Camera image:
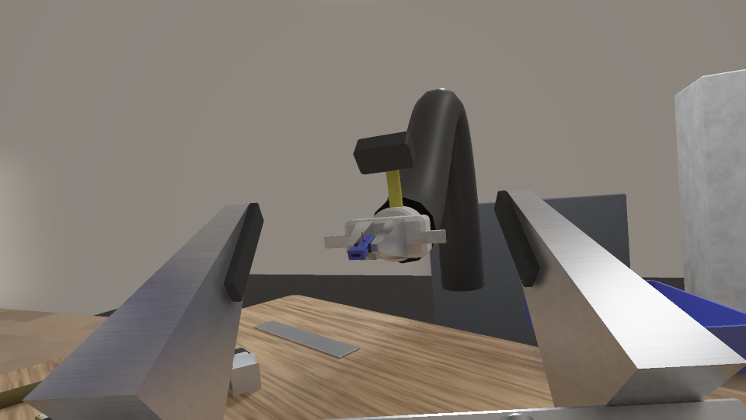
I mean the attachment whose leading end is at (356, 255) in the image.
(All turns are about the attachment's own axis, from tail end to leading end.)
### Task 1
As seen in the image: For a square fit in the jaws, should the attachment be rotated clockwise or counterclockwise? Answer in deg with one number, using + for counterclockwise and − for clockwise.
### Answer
-1
